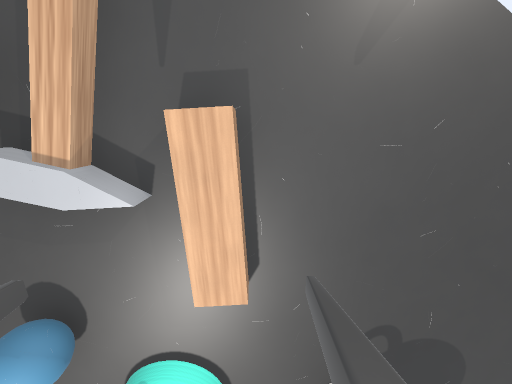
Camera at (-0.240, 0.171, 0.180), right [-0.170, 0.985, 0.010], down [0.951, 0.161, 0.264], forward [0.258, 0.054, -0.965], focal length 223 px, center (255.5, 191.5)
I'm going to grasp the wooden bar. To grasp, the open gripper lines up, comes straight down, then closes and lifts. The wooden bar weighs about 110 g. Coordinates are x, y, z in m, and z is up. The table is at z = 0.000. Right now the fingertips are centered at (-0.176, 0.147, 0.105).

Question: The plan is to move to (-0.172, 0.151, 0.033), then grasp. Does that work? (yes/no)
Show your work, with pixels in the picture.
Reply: Open fingertips: (133, 224) and (287, 222)
Their height above the table: 0.033 m
Way in: clear.
Between the pads: nothing. They close 0.006 m short of it.
Answer: no

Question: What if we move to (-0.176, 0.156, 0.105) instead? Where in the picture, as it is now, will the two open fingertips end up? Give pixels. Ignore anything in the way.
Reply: (50, 291) and (328, 287)
